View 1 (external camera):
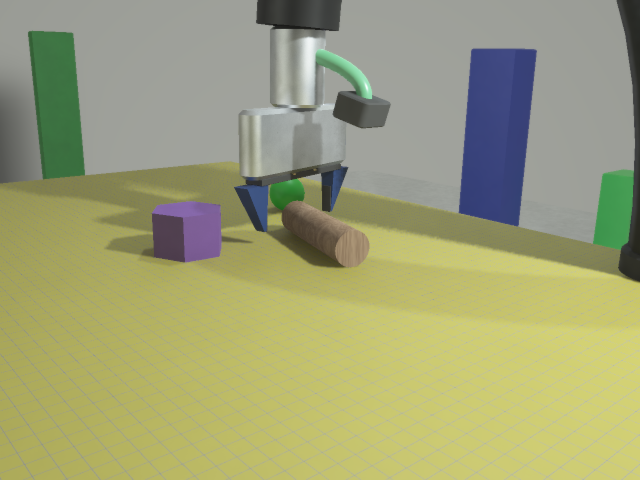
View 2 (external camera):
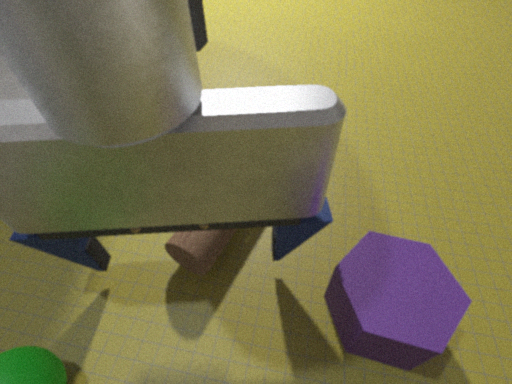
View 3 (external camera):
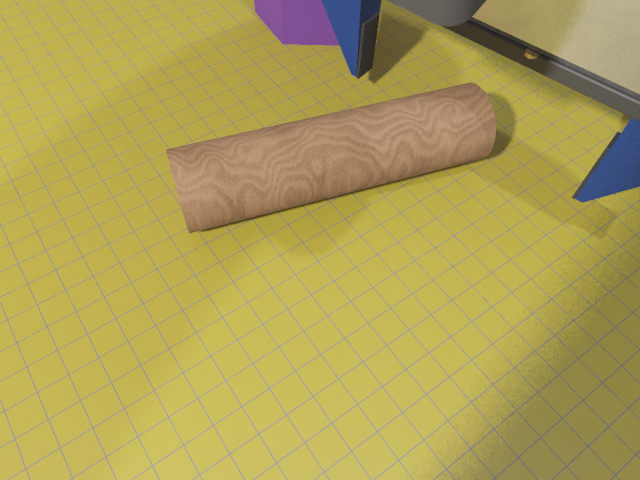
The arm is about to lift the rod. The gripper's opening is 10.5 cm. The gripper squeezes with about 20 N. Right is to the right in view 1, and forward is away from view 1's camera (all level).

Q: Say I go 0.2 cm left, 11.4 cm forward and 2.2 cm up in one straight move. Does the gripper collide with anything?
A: No.
